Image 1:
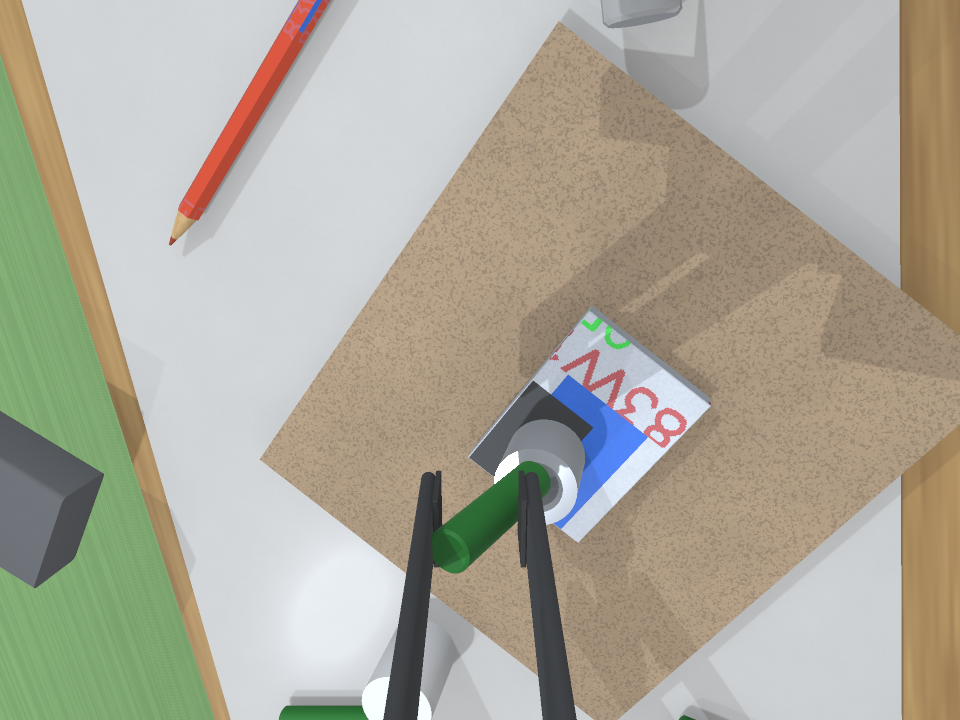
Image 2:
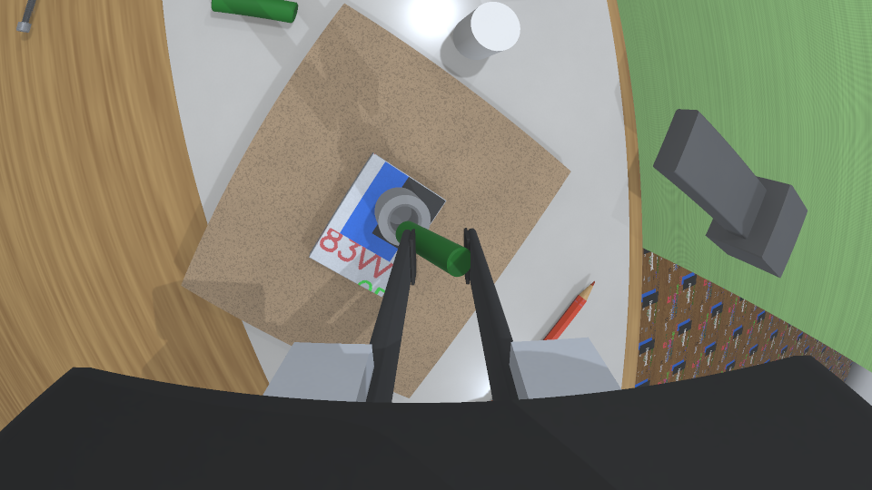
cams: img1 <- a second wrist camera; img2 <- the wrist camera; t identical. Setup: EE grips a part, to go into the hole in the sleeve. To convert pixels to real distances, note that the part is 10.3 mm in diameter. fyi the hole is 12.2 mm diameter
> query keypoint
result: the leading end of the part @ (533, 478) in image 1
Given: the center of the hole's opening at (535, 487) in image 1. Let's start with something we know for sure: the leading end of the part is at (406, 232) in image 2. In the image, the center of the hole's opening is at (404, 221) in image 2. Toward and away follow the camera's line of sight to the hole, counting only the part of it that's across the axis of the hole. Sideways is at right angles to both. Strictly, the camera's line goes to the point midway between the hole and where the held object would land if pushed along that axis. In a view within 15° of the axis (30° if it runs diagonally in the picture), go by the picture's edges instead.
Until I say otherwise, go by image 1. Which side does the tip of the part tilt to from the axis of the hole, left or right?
Right
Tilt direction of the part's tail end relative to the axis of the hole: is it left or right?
Left
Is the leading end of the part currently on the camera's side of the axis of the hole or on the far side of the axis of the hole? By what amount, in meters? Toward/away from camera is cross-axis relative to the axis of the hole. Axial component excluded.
Camera's side, 0.0041 m
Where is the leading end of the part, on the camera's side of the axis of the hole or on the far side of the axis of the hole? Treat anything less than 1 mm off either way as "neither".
Camera's side
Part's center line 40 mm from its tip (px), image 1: (450, 550)
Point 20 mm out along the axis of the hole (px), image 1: (521, 525)
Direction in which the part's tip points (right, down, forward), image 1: [0.50, -0.25, 0.83]
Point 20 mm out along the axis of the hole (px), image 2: (412, 233)
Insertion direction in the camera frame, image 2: [-0.22, -0.29, 0.93]
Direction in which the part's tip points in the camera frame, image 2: [-0.50, -0.27, 0.82]
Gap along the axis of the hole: 0.0033 m
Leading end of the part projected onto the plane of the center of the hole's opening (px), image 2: (405, 230)
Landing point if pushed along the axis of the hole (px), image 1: (535, 473)
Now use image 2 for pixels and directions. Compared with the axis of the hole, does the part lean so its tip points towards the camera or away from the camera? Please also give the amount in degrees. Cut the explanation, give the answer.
Towards, 9°
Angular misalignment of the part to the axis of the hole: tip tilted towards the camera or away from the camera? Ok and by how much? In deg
Towards, 9°
